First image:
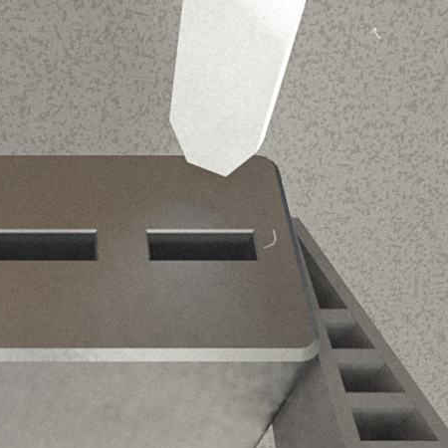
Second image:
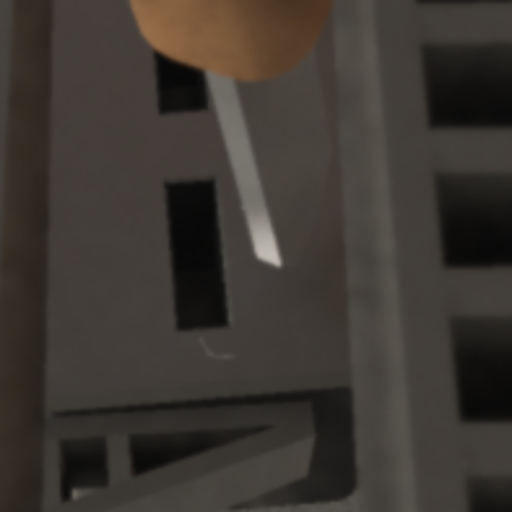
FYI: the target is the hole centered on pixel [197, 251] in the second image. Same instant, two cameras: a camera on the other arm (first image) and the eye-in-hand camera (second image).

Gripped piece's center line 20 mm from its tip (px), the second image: (283, 147)
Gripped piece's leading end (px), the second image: (302, 236)
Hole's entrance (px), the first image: (202, 245)
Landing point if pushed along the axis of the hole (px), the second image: (300, 253)
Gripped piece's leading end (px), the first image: (208, 166)
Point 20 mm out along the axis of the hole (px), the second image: (196, 179)

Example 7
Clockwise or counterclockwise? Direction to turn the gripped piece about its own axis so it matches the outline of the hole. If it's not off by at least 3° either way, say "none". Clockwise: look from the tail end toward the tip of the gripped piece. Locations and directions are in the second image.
Counterclockwise
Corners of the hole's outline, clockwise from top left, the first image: (148, 231), (252, 231), (258, 259), (150, 259)

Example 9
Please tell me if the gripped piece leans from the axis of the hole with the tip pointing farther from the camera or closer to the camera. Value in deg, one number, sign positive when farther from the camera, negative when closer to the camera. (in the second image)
-3

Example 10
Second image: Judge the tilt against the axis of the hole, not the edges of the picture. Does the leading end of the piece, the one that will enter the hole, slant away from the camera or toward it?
toward
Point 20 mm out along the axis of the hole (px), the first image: (233, 140)
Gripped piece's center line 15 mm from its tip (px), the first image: (223, 91)
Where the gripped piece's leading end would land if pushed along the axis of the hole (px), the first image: (201, 190)

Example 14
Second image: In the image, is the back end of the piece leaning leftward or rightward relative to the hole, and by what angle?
Leftward, 8°

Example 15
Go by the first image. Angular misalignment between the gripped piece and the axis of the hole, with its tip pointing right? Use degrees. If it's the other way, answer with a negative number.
+2

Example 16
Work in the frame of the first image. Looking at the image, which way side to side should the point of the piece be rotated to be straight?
Left
